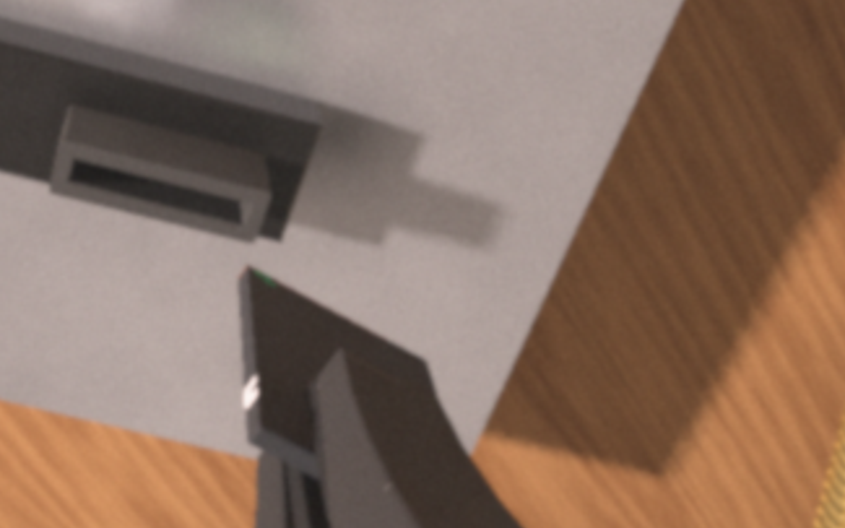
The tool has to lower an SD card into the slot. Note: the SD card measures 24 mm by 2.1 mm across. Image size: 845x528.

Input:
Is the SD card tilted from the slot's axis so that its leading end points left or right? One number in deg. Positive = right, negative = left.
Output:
0.8

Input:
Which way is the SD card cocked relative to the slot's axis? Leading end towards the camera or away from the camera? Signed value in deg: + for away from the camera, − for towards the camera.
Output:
1.9

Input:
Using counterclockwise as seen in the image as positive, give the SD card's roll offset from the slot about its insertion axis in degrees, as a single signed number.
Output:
-14.6

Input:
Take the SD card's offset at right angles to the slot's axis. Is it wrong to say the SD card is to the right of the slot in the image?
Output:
No

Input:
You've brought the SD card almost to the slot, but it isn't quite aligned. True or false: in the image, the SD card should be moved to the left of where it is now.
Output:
True
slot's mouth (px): [159, 193]
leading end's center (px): [333, 318]
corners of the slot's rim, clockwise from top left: [74, 159], [250, 204], [243, 226], [68, 182]
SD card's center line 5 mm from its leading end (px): [337, 341]
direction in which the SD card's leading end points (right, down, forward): [0.03, -0.39, 0.92]
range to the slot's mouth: 17.3 cm
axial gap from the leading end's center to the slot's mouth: 36.0 mm
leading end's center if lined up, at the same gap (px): [155, 326]
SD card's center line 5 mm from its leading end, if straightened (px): [338, 342]
